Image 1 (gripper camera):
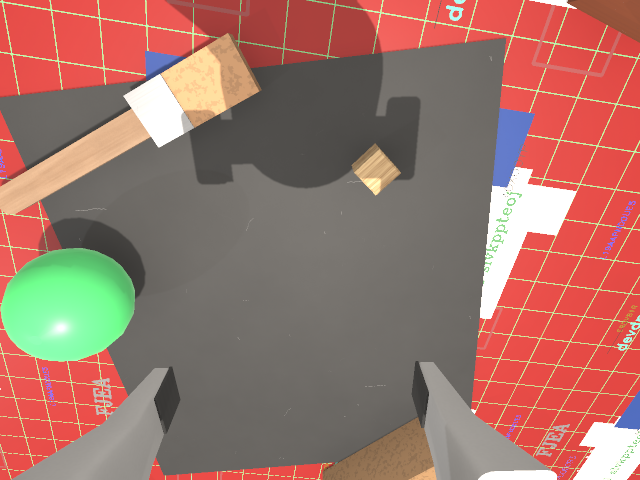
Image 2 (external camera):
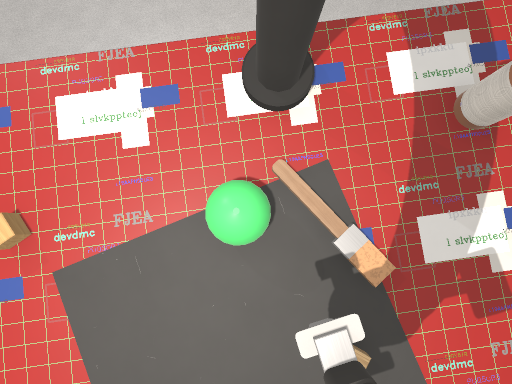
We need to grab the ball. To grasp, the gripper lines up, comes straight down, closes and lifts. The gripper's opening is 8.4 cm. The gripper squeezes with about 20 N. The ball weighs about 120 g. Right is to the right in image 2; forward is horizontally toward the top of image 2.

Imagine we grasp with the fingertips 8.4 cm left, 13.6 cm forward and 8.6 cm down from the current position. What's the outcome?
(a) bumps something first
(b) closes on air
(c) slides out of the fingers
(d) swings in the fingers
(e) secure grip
c

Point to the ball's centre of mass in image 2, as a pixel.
(238, 212)
